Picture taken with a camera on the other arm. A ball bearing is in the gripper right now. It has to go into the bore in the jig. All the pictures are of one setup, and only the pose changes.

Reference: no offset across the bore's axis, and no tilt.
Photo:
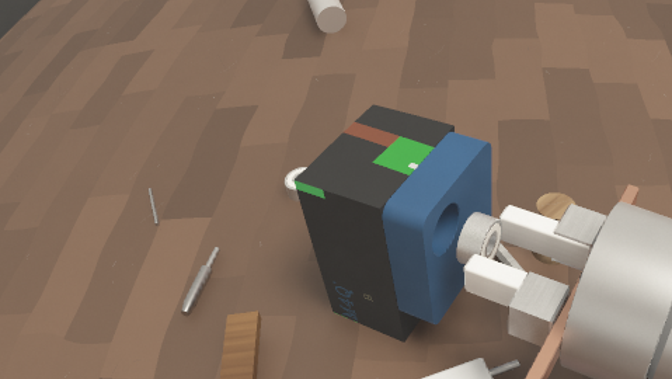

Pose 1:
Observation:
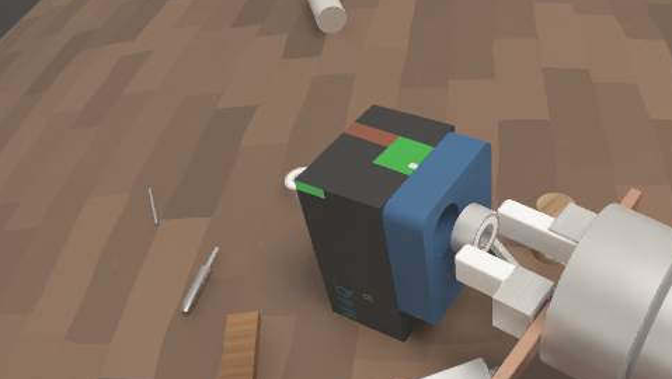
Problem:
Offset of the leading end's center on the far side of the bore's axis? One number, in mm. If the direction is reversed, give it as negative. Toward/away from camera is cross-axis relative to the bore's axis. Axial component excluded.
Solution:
3.3
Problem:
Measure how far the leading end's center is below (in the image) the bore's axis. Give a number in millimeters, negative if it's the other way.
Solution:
-3.6
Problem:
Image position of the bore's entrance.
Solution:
x=446, y=229
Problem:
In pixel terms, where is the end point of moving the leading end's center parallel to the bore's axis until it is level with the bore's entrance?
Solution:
x=451, y=222
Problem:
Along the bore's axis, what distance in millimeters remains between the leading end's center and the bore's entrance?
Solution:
7.3 mm

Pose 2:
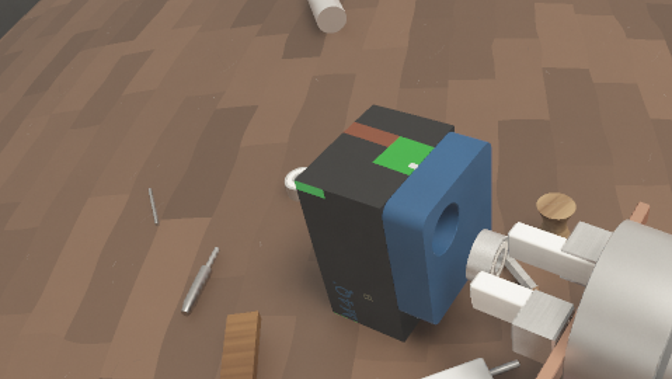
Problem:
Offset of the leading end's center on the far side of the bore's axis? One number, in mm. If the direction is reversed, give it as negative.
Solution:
1.7
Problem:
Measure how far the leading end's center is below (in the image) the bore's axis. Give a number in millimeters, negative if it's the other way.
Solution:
6.0
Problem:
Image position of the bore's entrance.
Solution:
x=446, y=229
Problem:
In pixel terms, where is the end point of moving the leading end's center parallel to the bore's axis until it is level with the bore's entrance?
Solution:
x=443, y=242
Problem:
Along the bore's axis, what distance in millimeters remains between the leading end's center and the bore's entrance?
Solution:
17.2 mm

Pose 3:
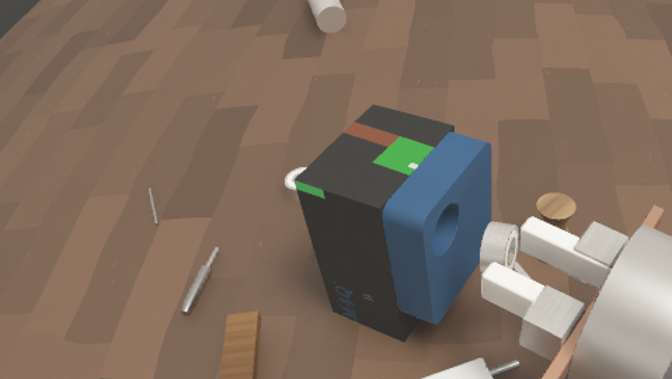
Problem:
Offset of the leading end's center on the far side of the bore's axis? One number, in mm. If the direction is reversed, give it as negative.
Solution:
2.0
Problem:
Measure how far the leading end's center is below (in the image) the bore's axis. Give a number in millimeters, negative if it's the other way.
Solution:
1.6
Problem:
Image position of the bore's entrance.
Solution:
x=446, y=229
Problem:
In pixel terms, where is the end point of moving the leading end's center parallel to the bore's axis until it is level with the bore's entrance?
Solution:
x=446, y=233
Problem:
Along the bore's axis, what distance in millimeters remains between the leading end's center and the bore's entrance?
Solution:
21.0 mm

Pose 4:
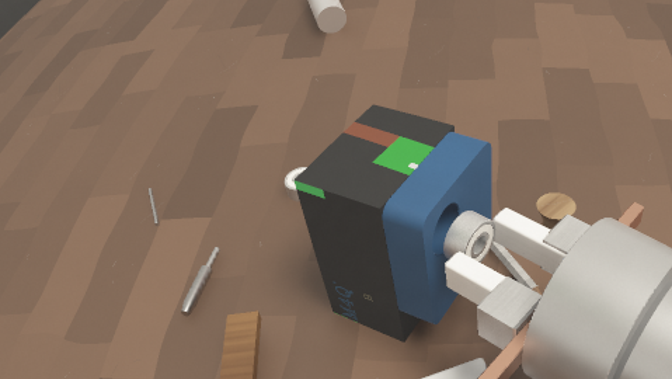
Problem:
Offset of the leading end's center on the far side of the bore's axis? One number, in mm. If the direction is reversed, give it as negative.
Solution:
0.0
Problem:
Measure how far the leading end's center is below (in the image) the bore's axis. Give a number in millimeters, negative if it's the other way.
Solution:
0.2
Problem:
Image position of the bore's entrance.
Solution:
x=446, y=229
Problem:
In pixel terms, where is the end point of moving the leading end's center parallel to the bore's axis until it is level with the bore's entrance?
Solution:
x=446, y=229
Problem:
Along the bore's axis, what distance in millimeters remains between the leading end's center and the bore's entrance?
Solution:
7.3 mm
